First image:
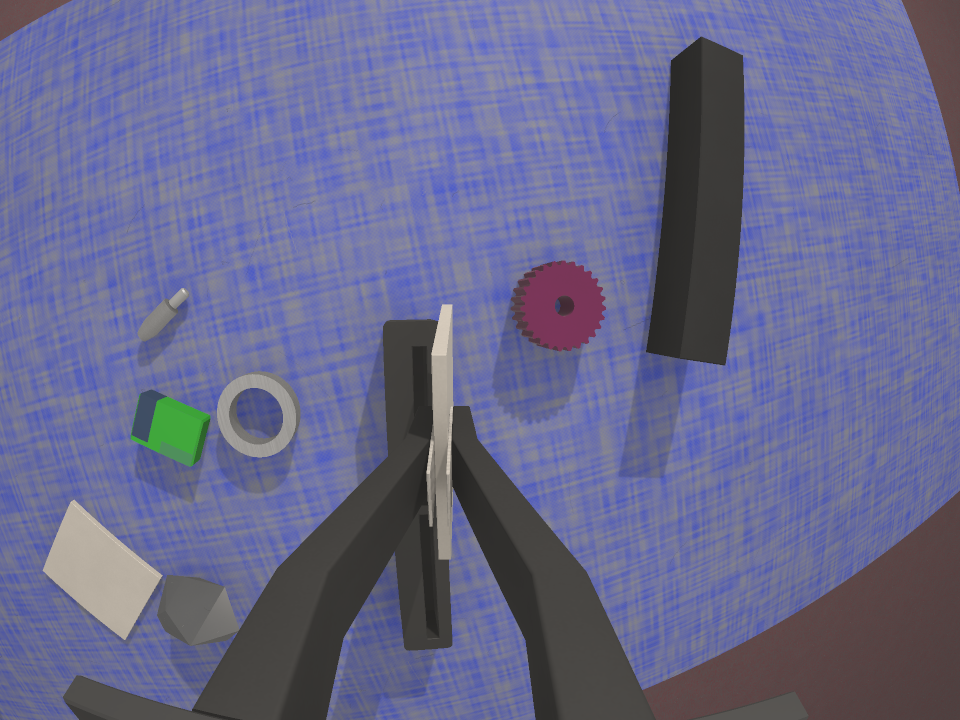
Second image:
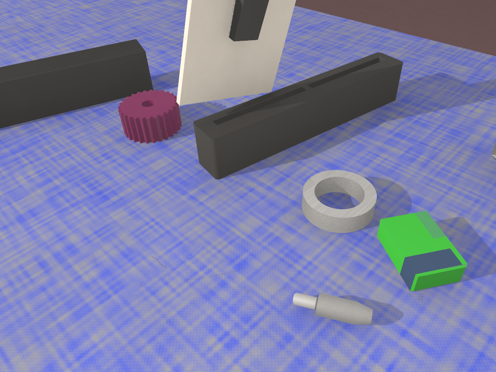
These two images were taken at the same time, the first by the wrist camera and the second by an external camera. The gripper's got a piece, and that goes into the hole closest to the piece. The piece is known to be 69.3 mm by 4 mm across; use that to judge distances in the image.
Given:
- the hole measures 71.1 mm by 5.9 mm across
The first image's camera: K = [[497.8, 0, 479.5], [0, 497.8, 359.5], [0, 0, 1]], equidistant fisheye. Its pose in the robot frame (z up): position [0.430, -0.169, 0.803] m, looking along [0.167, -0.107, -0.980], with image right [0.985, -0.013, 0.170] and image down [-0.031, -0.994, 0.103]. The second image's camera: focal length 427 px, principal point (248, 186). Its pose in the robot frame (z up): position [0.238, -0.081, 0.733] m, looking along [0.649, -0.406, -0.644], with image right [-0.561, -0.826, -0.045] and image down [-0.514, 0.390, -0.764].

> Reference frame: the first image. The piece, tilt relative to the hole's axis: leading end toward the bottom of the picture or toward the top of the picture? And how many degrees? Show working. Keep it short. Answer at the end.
Leading end at (448, 387)
50 mm back along its center line: (443, 443)
If it were straight, that would be at (465, 412)
The difference has a component of 31.5 px toward the bottom of the picture
At about 3.07 px/mm, that's 31.5 / 3.07 = 10.3 mm
Its back end leans asin(10.3 / 50) = 12° that way, so its leading end points toward the top of the picture
Final answer: up, 12°

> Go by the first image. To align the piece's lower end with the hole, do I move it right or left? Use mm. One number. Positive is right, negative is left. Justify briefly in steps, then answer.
Leading end at (448, 387), hole at (421, 429)
Gap along the axis ≈ 7.4 mm
Pushed straight in, it lands at (446, 384)
Its miss has a component of 25.1 px right
Scale that way ≈ 2.33 px/mm
Offset = 25.1 / 2.33 = 10.8 mm
Final answer: -10.8

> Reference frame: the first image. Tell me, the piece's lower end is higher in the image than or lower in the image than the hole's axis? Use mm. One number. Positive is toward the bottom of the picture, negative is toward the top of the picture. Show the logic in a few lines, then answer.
Leading end at (448, 387), hole at (421, 429)
Gap along the axis ≈ 7.4 mm
Pushed straight in, it lands at (446, 384)
Its miss has a component of 44.0 px toward the top of the picture
Scale that way ≈ 2.29 px/mm
Offset = 44.0 / 2.29 = 19.2 mm
Final answer: -19.2
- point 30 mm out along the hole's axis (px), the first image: (426, 448)
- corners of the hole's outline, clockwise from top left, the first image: (412, 347), (426, 346), (431, 505), (418, 506)
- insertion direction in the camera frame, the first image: [-0.17, -0.10, 0.98]
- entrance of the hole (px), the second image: (261, 104)
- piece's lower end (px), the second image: (226, 96)
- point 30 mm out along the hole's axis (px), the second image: (260, 60)
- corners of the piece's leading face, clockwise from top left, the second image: (176, 102), (268, 89), (271, 92), (179, 105)
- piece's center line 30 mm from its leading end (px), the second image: (235, 52)
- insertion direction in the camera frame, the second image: [0.04, 0.76, 0.64]
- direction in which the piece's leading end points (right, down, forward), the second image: [-0.20, 0.75, 0.63]
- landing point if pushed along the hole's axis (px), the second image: (227, 107)

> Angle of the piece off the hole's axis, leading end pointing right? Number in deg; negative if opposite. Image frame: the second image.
-14
